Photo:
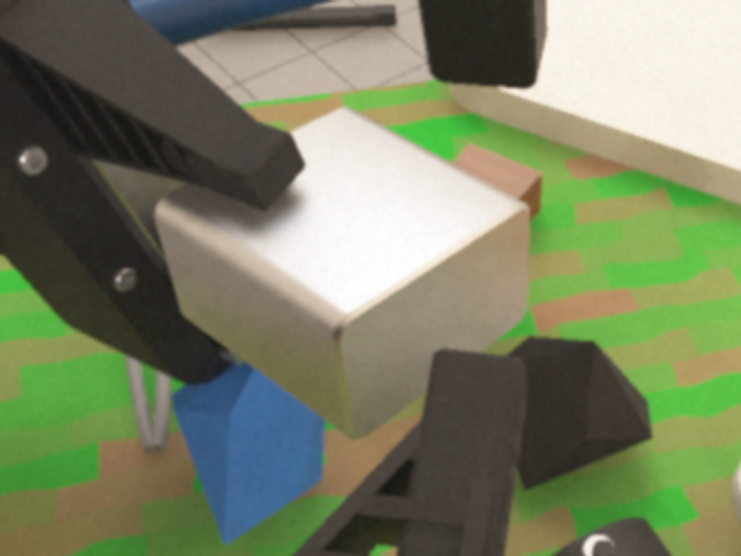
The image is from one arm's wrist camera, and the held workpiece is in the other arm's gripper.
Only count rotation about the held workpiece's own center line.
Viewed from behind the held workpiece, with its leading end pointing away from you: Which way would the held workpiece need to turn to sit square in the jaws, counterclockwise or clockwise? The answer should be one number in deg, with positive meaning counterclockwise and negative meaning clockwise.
-15
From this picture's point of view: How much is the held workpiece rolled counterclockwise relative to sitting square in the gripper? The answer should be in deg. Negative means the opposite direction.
-15
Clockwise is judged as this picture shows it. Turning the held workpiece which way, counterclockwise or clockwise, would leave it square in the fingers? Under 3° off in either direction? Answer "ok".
Counterclockwise
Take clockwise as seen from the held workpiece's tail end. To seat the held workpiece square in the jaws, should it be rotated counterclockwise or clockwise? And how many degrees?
Clockwise, 15°
